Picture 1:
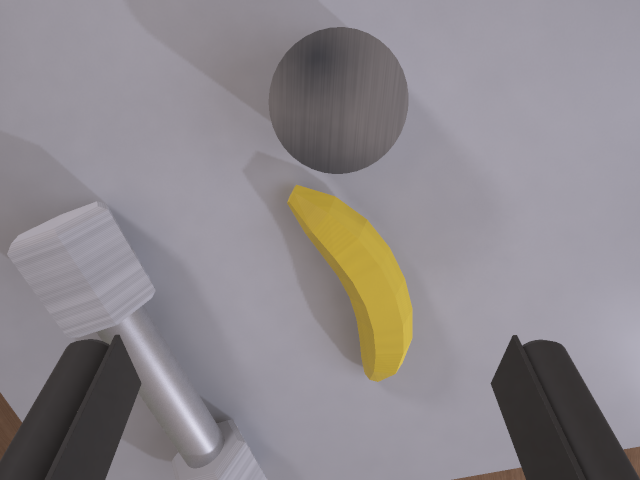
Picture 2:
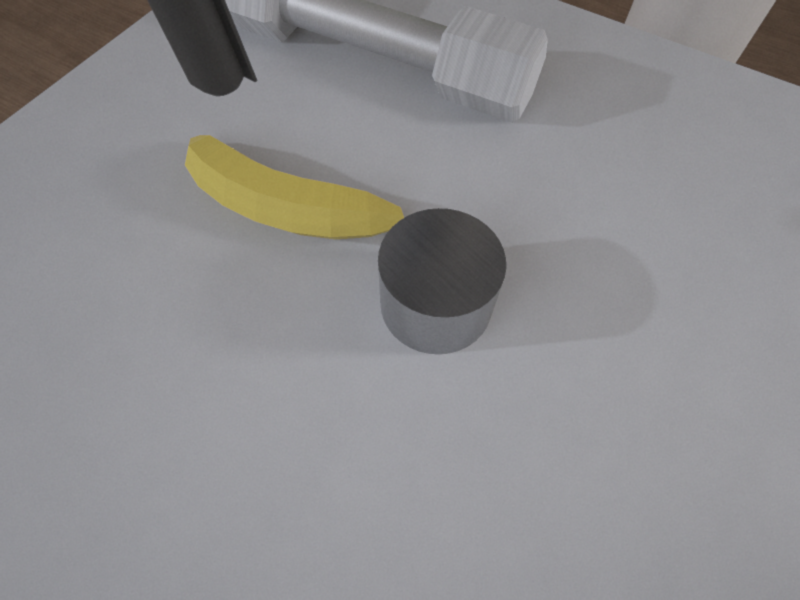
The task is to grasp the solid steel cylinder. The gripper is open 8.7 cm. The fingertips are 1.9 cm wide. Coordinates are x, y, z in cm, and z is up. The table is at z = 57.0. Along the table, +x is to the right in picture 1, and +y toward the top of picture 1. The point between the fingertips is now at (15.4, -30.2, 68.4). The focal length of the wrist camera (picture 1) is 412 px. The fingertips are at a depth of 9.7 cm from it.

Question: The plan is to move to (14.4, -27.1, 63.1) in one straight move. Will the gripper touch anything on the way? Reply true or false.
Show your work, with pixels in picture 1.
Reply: Path of the gripper's tip: (316, 360) to (284, 176)
Height above the table: 11.4 cm to 6.1 cm
Nothing is in the way.
Answer: false

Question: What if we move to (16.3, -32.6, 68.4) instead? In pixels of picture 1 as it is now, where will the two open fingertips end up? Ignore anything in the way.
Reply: (183, 434) and (518, 434)

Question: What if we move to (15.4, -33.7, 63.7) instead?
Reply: (200, 353) and (433, 353)

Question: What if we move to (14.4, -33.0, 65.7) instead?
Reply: (151, 374) and (420, 375)
